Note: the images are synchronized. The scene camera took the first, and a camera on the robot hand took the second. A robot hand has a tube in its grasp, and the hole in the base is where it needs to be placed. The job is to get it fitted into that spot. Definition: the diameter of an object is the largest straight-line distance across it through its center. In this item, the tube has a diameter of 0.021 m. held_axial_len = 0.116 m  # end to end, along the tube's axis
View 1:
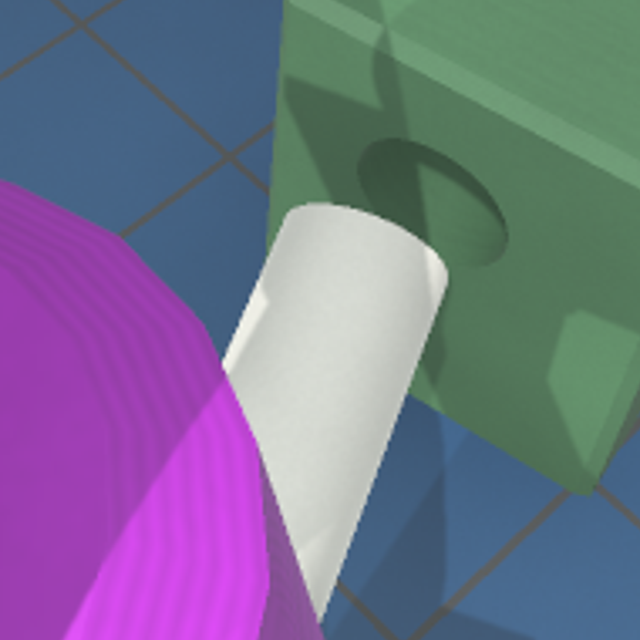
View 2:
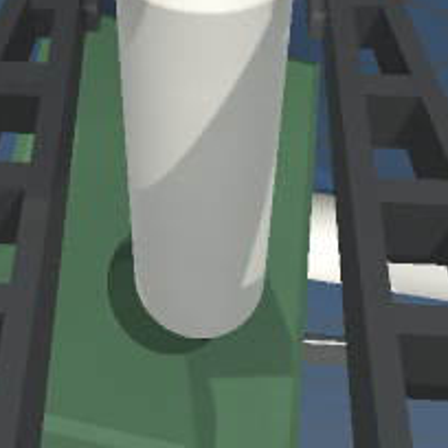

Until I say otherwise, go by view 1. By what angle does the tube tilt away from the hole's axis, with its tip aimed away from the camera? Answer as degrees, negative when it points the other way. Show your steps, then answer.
If it were straight, the tube would be seen about 60° from end-on
It's seen about 66° from end-on
Its back end leans 66 - 60 = 6° away from the camera, so its tip points towards the camera
Answer: -6

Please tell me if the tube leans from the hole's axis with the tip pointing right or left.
left

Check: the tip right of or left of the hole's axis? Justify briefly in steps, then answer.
Tip at (365, 251), hole at (431, 204)
Gap along the axis ≈ 10.6 mm
Pushed straight in, it lands at (410, 192)
Its miss has a component of 23.1 px left
Scale that way ≈ 8.16 px/mm
Offset = 23.1 / 8.16 = 2.8 mm
Answer: left

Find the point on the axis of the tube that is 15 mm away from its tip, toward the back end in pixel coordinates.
(321, 360)

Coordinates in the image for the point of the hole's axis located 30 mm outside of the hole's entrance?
(297, 381)

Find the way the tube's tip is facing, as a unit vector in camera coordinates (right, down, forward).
[0.38, -0.81, 0.45]

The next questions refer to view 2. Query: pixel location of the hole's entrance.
(169, 284)

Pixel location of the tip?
(199, 271)

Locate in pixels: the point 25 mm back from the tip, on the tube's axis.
(200, 191)

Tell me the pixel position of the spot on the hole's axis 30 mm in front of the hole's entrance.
(206, 230)

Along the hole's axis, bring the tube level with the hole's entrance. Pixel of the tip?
(186, 288)
